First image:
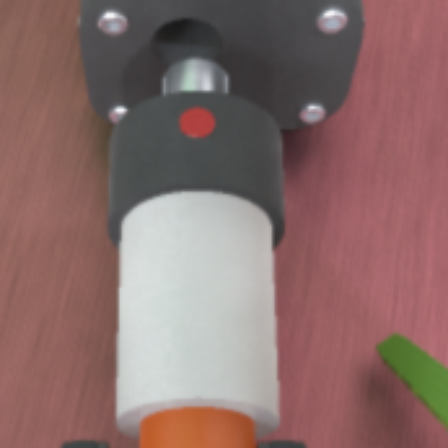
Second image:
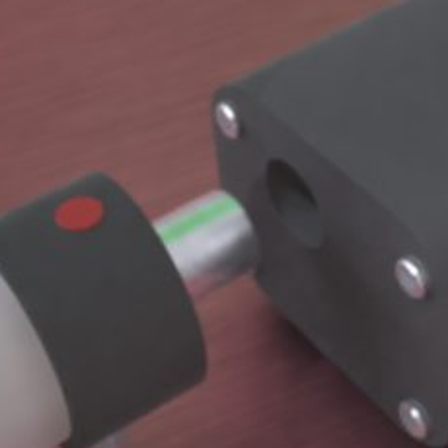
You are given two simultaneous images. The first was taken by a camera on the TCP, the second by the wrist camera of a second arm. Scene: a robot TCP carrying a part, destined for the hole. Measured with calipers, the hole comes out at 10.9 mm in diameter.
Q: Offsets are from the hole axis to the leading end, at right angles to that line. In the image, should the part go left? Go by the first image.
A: Yes
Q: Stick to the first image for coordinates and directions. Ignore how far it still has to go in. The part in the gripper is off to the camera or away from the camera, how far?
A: To the camera, 2 mm.
